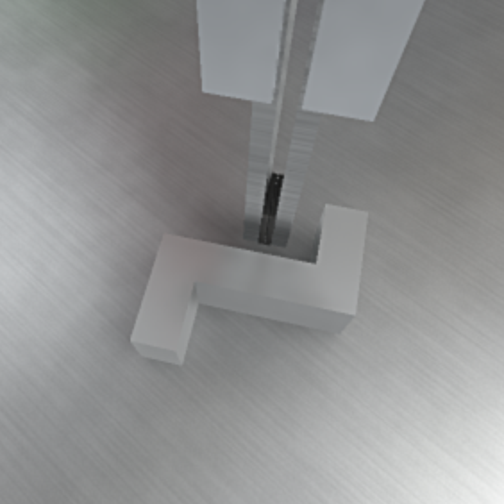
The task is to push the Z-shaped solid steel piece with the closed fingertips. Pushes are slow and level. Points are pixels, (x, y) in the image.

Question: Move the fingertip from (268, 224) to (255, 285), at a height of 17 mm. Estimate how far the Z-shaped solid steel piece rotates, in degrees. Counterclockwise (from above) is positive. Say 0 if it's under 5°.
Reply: 0
